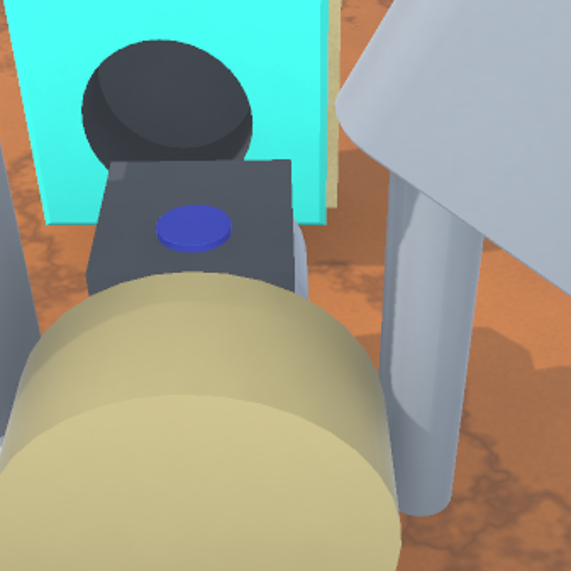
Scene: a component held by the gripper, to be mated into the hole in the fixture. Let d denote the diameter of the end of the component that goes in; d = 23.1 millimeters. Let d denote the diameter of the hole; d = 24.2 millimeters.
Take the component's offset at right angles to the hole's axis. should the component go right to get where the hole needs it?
no

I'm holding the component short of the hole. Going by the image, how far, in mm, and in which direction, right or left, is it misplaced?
8.9 mm, right

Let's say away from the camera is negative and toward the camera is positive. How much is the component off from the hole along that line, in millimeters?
-3.0 mm

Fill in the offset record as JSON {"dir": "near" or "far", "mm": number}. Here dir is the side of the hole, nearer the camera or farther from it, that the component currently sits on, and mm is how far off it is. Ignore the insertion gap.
{"dir": "far", "mm": 3.0}

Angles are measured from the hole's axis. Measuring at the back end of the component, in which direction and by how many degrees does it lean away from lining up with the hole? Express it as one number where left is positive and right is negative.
-2°
